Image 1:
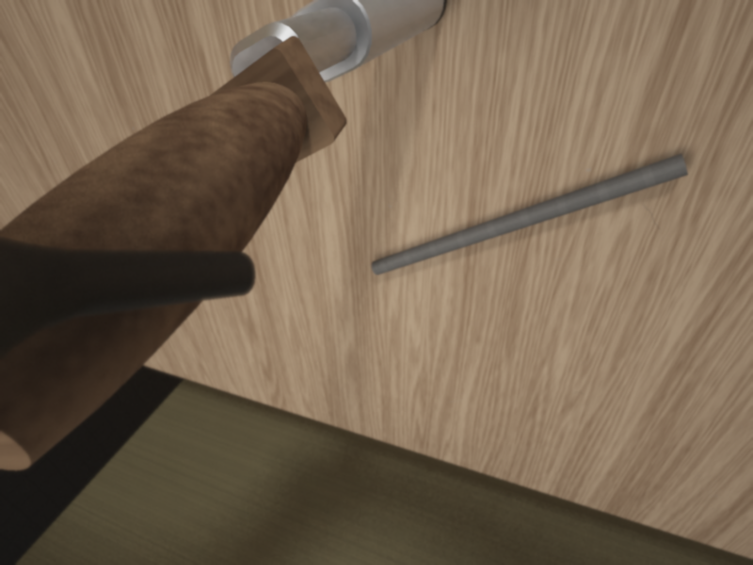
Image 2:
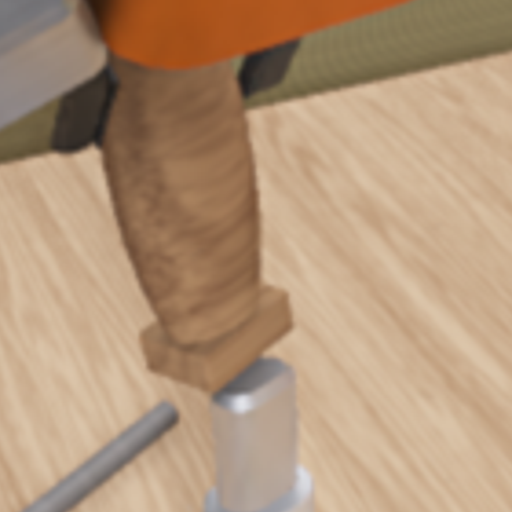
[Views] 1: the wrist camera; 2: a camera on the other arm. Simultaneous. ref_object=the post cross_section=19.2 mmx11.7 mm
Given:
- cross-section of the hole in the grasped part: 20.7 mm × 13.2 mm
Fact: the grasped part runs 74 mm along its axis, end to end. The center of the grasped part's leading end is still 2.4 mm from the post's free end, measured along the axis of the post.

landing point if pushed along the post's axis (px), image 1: (282, 107)
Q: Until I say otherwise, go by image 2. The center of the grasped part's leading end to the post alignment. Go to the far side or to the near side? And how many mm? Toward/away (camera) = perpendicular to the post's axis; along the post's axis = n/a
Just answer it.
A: 6.2 mm to the near side
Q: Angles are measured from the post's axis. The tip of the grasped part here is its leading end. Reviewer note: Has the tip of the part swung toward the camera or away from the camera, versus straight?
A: The tip has swung 3° toward the camera.
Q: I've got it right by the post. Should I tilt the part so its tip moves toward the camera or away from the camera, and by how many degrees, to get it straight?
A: Tip away from the camera, 3°
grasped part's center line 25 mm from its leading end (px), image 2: (197, 240)
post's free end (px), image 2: (253, 375)
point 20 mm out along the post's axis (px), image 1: (197, 90)
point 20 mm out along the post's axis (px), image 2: (249, 291)
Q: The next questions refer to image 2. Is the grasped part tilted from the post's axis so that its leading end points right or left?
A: right
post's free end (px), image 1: (261, 65)
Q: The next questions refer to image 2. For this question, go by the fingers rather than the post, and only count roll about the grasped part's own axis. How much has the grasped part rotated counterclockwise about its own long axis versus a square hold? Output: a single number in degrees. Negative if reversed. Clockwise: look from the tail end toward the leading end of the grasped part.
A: 17
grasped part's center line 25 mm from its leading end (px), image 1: (216, 167)
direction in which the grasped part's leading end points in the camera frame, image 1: [0.25, -0.67, 0.69]
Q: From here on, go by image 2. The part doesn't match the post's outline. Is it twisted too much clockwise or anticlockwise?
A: anticlockwise
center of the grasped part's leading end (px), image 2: (221, 349)
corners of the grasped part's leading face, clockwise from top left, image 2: (144, 371), (229, 306), (297, 327), (212, 395)
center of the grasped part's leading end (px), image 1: (276, 110)
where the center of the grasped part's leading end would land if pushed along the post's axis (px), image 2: (222, 358)
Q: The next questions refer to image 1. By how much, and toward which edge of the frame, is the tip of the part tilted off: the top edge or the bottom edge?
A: 7° toward the top edge
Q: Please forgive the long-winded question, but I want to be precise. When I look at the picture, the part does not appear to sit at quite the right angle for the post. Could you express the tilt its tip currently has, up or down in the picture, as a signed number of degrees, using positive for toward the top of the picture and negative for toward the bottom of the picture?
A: +7°
